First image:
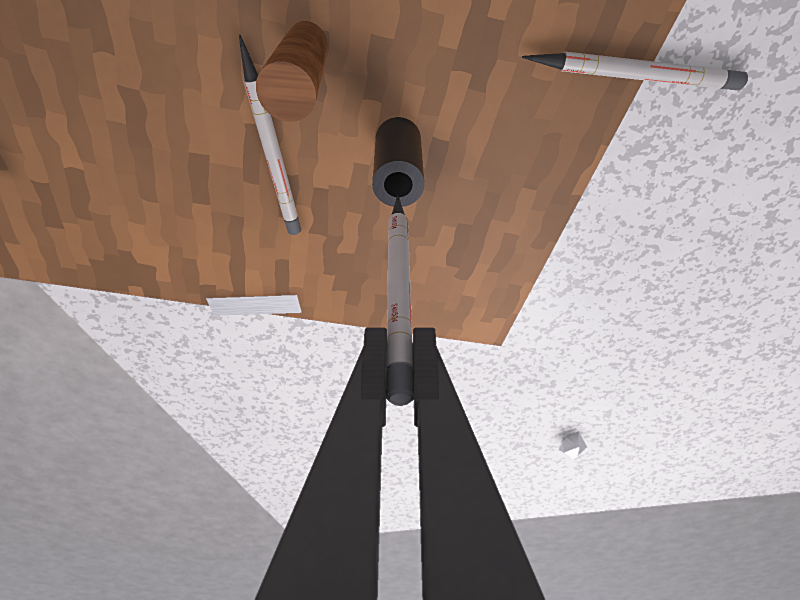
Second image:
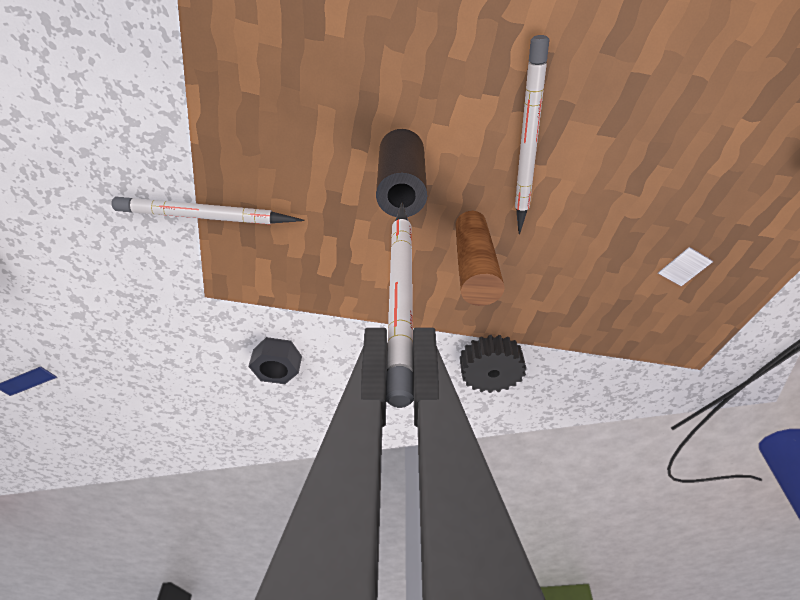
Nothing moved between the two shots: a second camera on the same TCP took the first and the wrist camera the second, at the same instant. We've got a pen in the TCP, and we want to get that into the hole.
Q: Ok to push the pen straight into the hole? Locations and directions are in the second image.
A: Yes. It's lined up and straight, so slide it straight in.
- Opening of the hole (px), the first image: (398, 184)
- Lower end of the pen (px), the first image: (397, 196)
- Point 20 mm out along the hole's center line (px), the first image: (398, 209)
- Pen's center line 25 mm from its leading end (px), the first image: (398, 229)
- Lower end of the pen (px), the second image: (402, 203)
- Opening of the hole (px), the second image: (401, 196)
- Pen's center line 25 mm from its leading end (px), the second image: (401, 235)
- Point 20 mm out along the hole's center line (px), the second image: (401, 220)
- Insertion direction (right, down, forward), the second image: [0.00, -0.69, 0.73]
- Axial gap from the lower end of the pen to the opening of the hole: 7.8 mm
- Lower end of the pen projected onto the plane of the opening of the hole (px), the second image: (402, 194)
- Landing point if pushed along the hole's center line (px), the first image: (397, 187)
